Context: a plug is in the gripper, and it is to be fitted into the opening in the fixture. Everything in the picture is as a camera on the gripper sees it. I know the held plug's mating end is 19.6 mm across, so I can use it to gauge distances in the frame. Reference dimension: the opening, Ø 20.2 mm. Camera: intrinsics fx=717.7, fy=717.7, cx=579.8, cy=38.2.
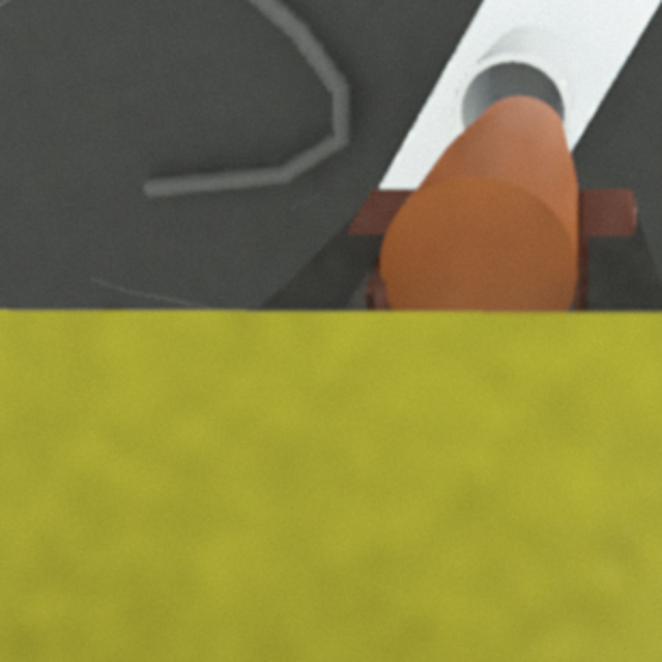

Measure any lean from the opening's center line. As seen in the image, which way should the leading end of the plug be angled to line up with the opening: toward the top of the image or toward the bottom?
bottom
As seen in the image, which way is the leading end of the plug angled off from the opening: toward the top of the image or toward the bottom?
top
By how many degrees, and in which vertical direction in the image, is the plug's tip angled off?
2.9° up
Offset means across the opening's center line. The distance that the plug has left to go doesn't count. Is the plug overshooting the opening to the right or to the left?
right
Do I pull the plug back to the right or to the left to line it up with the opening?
left
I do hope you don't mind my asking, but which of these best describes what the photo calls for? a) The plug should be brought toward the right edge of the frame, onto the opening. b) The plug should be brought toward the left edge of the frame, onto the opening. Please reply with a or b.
b
